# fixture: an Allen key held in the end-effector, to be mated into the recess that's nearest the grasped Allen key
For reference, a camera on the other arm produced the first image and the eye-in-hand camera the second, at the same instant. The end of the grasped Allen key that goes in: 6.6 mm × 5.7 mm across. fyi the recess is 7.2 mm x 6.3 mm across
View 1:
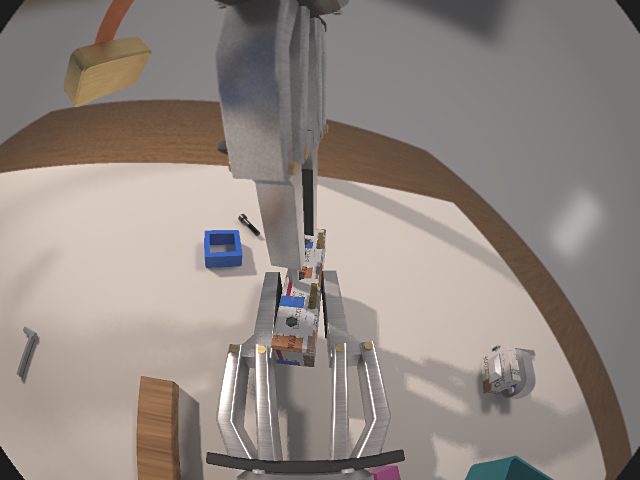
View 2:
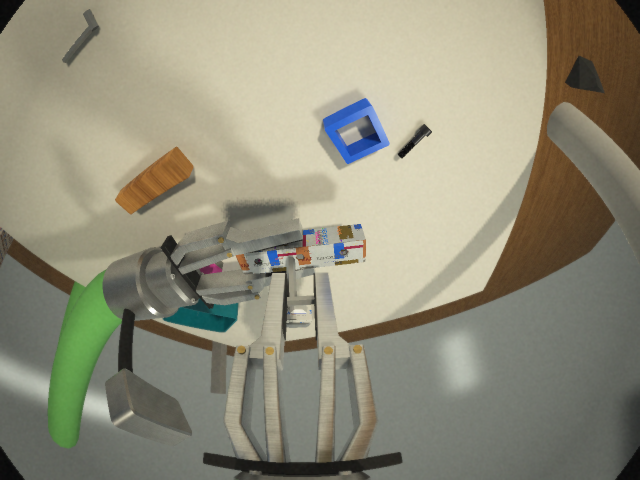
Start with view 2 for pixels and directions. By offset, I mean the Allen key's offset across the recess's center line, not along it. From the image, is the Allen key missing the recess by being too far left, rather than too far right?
Yes
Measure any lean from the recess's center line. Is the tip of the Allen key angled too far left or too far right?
Too far left
